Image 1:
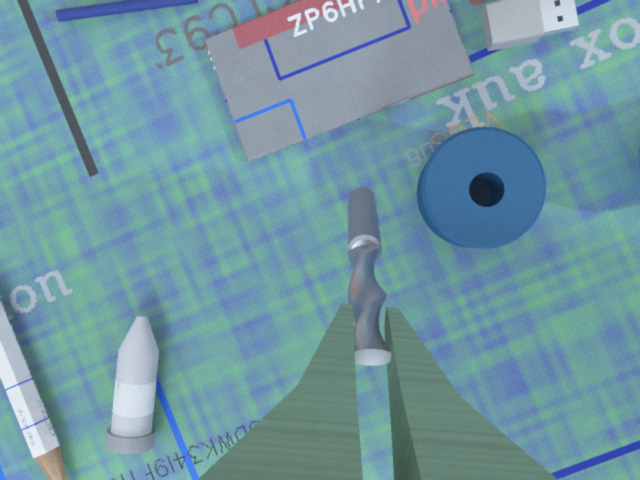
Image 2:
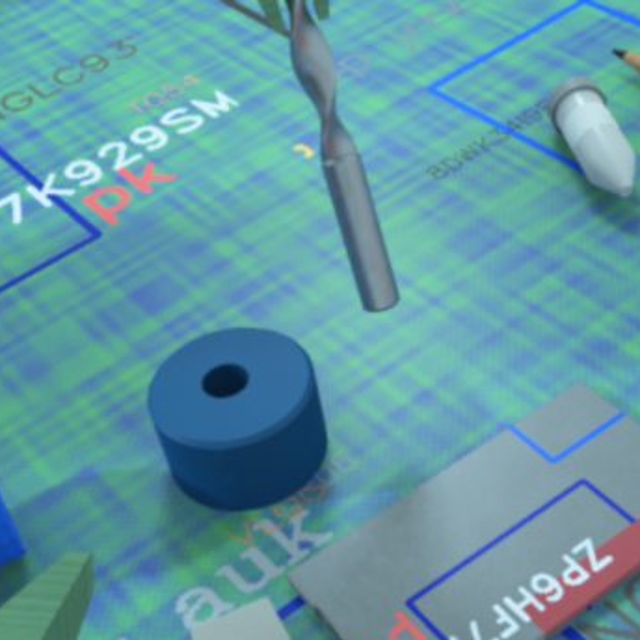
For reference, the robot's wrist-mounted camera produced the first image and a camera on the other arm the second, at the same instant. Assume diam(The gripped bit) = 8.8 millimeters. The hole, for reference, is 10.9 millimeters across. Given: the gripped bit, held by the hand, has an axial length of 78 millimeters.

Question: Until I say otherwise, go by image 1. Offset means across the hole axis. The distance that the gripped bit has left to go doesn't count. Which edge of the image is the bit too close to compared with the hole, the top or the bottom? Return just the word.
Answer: bottom
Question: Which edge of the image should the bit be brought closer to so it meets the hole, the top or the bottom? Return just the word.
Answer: top
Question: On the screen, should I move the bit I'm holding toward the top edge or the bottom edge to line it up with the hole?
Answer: top
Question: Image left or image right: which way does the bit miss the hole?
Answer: Image left
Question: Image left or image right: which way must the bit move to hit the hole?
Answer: Image right
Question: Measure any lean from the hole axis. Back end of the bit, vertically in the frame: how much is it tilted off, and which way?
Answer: 26°, down
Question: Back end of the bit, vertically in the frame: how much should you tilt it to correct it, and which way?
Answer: 26°, up
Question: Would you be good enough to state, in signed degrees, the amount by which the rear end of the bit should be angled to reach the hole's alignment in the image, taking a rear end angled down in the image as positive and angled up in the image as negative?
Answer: -26°
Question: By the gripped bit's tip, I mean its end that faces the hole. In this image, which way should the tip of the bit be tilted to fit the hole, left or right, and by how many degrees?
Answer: Right, 3 degrees
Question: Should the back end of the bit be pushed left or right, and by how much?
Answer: Left, 3°
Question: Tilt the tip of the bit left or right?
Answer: Right
